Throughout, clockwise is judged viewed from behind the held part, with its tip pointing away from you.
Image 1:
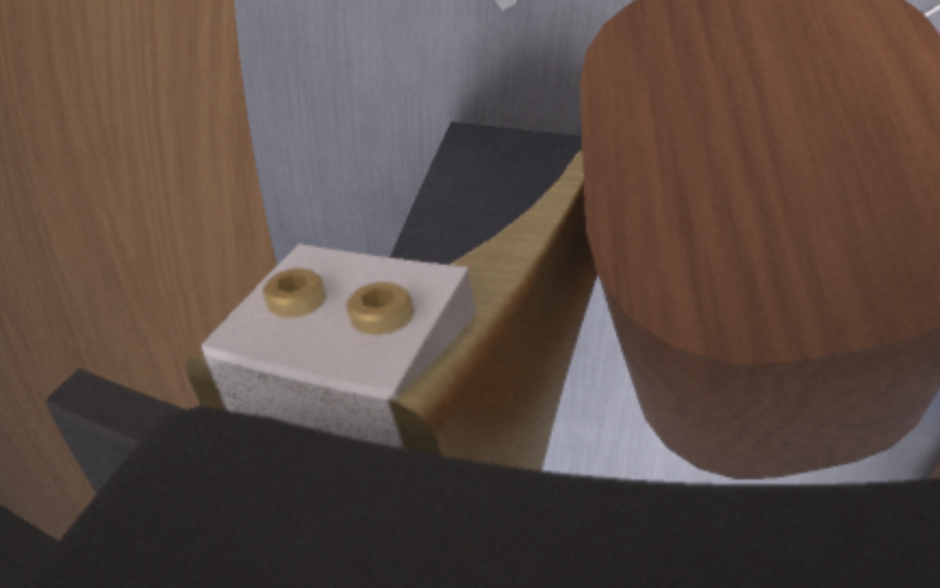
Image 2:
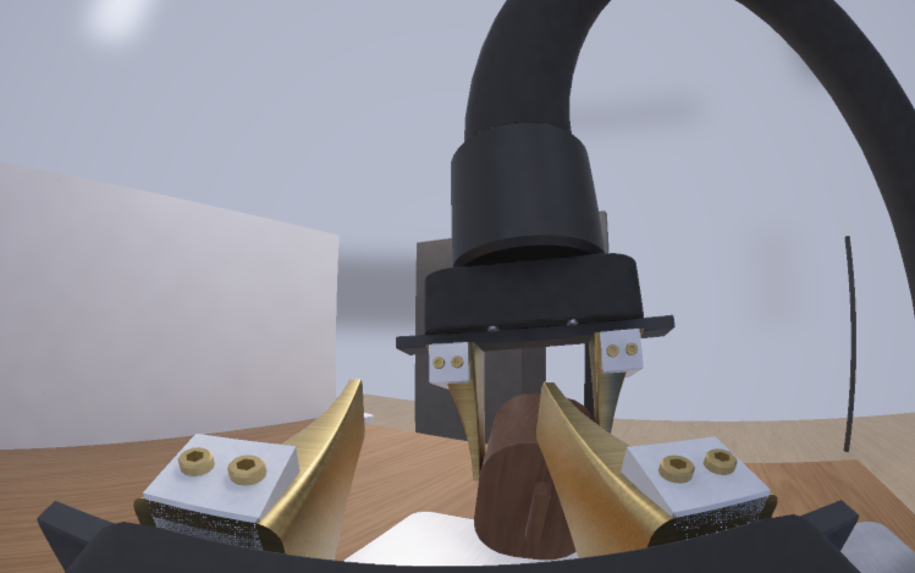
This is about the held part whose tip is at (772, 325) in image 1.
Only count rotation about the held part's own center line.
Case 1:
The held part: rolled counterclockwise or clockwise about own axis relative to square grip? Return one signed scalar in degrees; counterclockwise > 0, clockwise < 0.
+11.3
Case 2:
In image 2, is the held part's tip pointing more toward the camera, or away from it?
Toward
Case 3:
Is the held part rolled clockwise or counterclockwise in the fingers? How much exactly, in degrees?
Counterclockwise, 11.3°
